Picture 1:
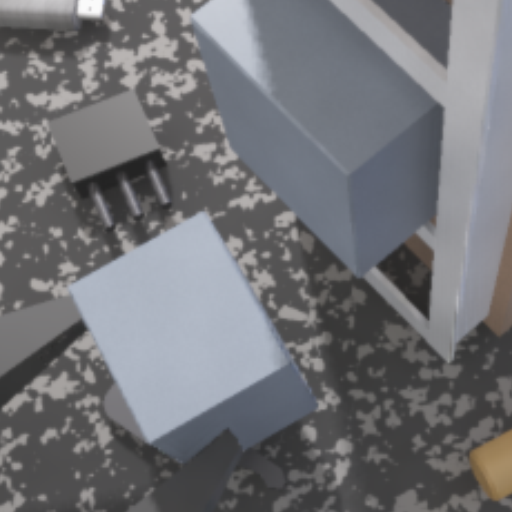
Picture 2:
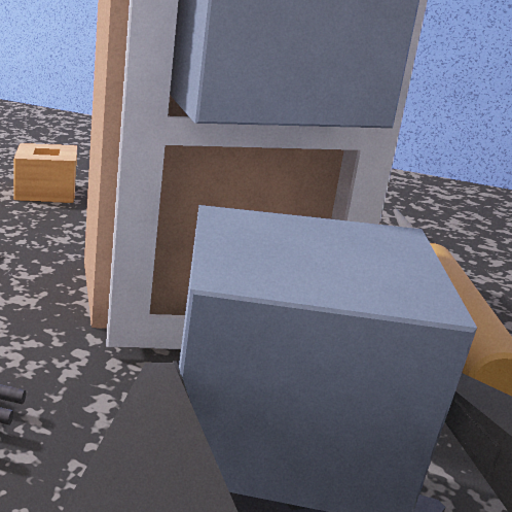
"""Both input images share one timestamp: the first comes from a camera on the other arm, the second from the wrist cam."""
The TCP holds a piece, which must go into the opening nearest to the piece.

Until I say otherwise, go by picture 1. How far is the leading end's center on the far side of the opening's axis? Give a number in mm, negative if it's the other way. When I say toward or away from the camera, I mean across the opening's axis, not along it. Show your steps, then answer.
Picture 1: leading end at (266, 315), opening at (365, 228)
Picture 2: leading end at (288, 304), opening at (249, 237)
Let g be the gap along the axis, d the offset away from picture 1's camera, and s the offset downward in picture 1
s ≈ 0.7 mm
In picture 1 it looks 30.0 mm out along the axis: 0.96 g + 0.28 d = 30.0
In picture 2 it looks -1.4 mm across the axis (right is positive): -0.87 d + 0.49 s = -1.4
Solving: g = 30.7 mm, d = 2.0 mm
Final answer: +2.0
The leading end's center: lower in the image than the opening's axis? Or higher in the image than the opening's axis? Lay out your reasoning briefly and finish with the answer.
Leading end at (266, 315), opening at (365, 228)
Gap along the axis ≈ 30.6 mm
Pushed straight in, it lands at (365, 232)
Its miss has a component of 2.9 px down in the image
Scale that way ≈ 4.35 px/mm
Offset = 2.9 / 4.35 = 0.7 mm
Final answer: lower
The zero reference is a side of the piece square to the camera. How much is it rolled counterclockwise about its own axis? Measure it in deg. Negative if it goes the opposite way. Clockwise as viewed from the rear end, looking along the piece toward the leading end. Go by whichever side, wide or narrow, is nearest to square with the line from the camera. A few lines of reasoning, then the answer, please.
Across its leading end, its midline runs from (228, 248) to (305, 384)
Square to the camera, that would run from (223, 240) to (308, 387)
So it's rolled about 22° counterclockwise
Final answer: +22
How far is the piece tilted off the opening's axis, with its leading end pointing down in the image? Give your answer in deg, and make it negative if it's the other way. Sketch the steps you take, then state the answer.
Leading end at (266, 315)
30 mm back along its center line: (151, 380)
If it were straight, that would be at (163, 399)
The difference has a component of 23.6 px up in the image
At about 4.51 px/mm, that's 23.6 / 4.51 = 5.2 mm
Its rear end leans asin(5.2 / 30) = 10° that way, so its leading end points down in the image
Final answer: +10
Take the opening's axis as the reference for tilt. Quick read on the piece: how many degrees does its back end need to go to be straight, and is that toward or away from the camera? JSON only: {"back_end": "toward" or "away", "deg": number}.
{"back_end": "toward", "deg": 10}
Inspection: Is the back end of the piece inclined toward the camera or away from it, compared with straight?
The back end is inclined 10° away from the camera.
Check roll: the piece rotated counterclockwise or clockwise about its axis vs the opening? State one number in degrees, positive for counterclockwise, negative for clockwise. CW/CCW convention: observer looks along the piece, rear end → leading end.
0
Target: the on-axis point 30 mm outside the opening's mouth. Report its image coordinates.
(267, 310)
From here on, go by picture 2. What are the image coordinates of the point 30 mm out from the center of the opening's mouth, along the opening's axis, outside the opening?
(289, 293)
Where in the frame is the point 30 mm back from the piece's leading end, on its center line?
(301, 400)
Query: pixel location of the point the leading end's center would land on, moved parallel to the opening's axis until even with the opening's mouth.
(248, 246)
